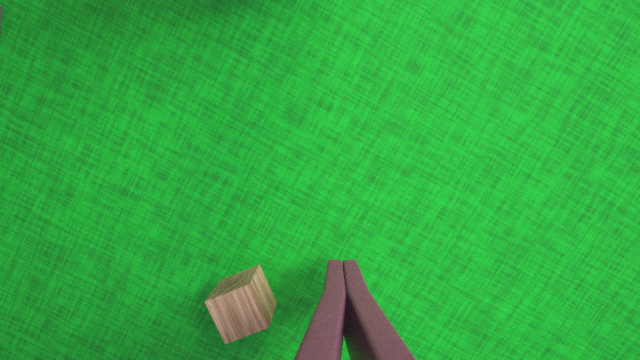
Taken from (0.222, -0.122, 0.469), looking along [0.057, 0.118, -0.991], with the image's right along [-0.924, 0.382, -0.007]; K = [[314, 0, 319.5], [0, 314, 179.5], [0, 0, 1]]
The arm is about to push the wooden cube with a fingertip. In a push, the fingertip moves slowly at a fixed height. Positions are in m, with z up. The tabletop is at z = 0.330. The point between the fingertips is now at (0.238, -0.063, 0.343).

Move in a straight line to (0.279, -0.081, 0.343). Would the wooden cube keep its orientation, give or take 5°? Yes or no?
No

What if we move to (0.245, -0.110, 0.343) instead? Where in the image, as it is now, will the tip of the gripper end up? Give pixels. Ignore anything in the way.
(281, 187)

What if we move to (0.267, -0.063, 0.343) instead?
(277, 306)

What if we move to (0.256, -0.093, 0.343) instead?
(274, 234)

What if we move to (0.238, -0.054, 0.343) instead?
(349, 300)
